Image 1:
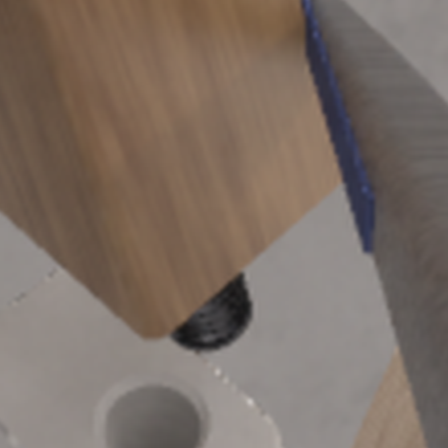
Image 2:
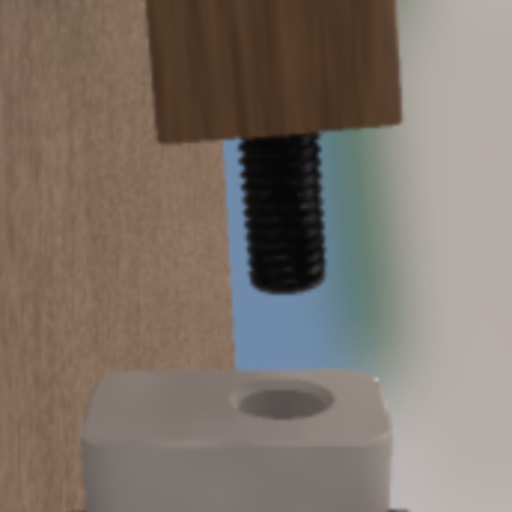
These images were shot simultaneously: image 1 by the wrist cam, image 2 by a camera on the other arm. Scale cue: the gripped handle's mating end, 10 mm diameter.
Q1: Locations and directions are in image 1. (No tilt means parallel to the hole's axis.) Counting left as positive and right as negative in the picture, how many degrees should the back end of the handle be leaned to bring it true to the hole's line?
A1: -7°

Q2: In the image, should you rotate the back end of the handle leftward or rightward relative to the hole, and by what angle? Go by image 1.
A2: Rightward, 7°

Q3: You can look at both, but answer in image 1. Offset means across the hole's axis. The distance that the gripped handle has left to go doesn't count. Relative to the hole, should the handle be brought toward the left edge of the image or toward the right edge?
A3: It should be brought toward the left edge.

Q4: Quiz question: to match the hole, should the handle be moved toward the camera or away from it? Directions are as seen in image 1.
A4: Toward it

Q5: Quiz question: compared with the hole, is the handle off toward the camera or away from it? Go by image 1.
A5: Away from it
